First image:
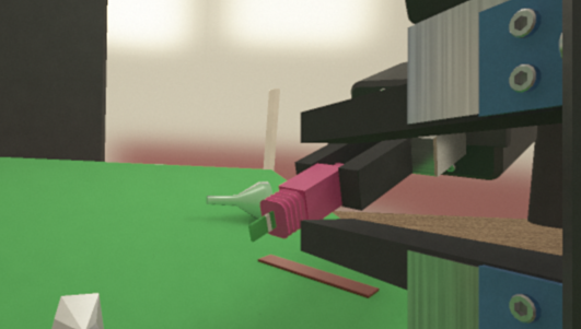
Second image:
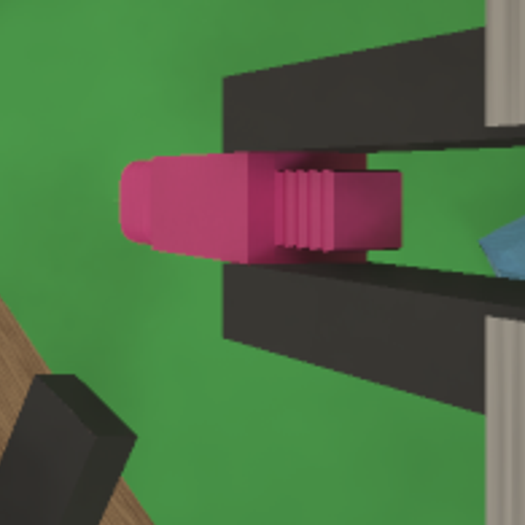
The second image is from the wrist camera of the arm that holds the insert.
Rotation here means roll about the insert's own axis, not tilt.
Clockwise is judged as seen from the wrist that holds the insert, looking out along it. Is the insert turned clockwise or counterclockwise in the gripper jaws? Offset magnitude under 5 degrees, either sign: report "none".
none
